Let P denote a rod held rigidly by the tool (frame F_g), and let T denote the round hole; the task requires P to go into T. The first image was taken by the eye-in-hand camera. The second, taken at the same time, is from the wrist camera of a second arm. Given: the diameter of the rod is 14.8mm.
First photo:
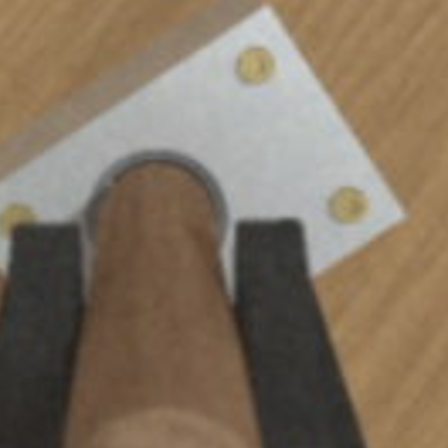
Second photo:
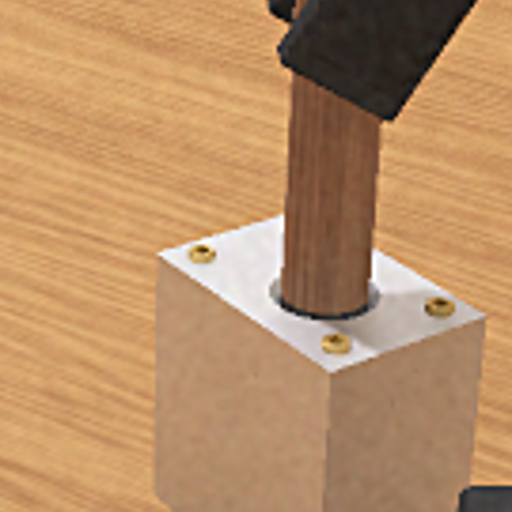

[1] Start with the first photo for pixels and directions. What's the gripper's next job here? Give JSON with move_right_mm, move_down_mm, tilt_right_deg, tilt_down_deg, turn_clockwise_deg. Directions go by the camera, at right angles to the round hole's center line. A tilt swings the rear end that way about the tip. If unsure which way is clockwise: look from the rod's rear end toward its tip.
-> {"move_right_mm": 0.1, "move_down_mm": 0.0, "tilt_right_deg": 0, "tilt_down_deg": 0, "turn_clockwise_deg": 0}
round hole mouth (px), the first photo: (156, 219)
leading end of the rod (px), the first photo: (156, 219)
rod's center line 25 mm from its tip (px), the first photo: (157, 270)
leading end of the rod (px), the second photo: (324, 292)
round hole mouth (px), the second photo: (324, 293)
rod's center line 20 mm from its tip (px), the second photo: (331, 185)
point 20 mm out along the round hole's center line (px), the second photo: (331, 185)
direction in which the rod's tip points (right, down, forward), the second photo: [-0.03, 0.90, 0.44]
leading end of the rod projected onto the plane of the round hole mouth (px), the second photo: (324, 293)
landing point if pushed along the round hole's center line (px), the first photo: (156, 219)
